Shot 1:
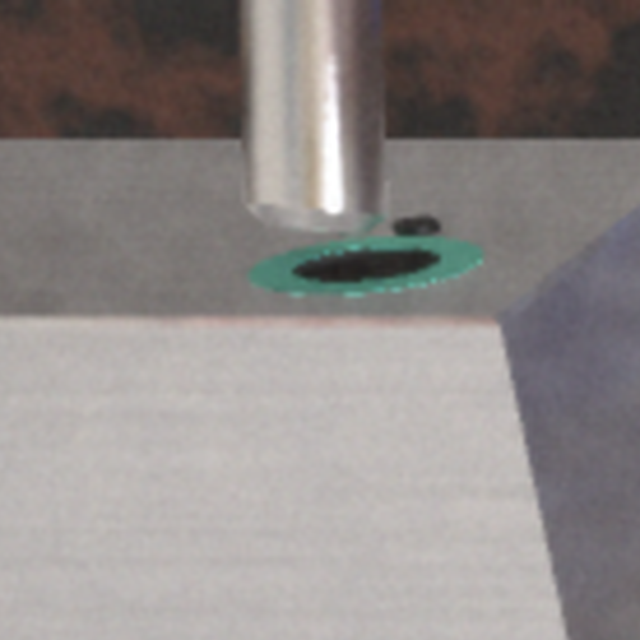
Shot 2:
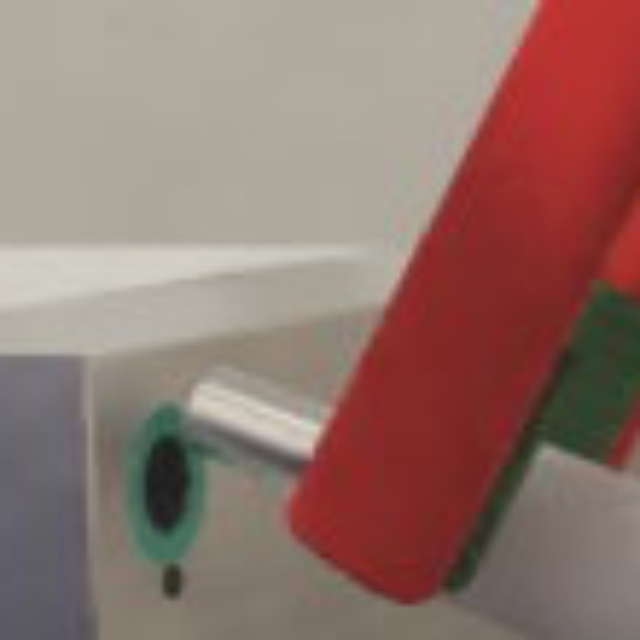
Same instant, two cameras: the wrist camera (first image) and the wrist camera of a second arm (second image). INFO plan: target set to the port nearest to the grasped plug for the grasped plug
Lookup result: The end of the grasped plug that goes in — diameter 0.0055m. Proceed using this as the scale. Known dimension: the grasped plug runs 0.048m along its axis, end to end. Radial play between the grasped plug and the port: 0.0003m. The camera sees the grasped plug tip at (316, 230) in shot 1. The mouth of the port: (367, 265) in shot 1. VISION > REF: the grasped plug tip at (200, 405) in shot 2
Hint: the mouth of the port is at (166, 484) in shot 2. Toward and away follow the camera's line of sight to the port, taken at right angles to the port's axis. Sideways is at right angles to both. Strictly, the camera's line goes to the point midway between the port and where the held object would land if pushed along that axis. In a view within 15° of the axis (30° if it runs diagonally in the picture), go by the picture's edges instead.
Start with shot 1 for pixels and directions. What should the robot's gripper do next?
Tilt the grasped plug's back end 11 degrees left and 14 degrees towards the camera, pivoting on its tip. Shift the grasped plug 2 mm right and 5 mm away from the camera. Then guide it straight in.
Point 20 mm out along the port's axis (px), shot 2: (463, 493)
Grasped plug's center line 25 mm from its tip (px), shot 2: (552, 546)
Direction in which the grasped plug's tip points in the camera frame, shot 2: [-0.82, -0.22, 0.53]
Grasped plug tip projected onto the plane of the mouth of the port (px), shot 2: (161, 404)
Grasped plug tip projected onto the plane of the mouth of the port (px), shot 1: (331, 295)
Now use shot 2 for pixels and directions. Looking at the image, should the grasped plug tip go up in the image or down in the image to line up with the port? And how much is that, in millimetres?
Down, 5 mm
